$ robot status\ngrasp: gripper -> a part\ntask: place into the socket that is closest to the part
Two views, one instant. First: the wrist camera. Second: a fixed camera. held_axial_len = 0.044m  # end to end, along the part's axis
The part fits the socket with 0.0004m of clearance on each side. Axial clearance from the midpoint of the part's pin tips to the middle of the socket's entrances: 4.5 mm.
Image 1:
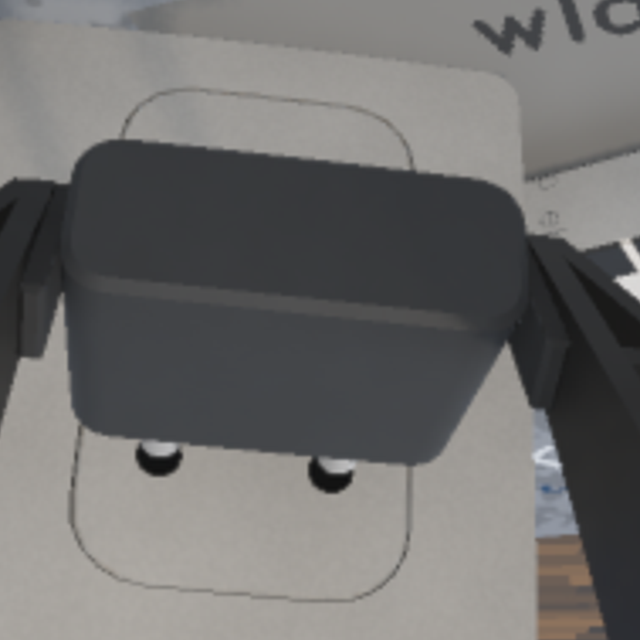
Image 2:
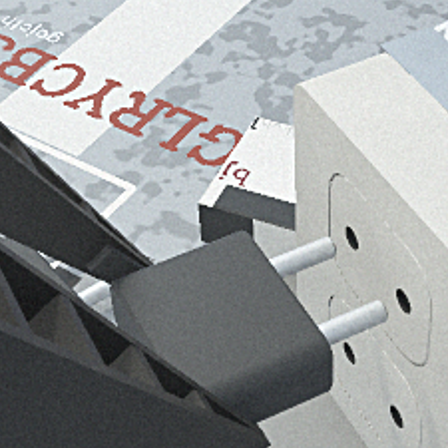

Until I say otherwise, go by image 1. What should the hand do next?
It's lined up and straight, so guide it straight in.
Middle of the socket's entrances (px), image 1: (245, 463)
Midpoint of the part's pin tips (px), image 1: (248, 448)
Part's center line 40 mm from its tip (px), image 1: (294, 256)
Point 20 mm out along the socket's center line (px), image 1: (263, 387)
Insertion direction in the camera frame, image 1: [-0.10, 0.47, 0.88]
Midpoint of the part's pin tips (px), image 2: (357, 277)
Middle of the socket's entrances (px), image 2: (376, 268)
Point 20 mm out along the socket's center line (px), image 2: (286, 306)
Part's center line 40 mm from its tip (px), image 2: (169, 355)
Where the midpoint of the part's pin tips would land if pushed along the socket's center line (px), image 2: (376, 269)
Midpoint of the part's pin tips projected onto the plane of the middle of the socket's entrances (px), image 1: (245, 463)
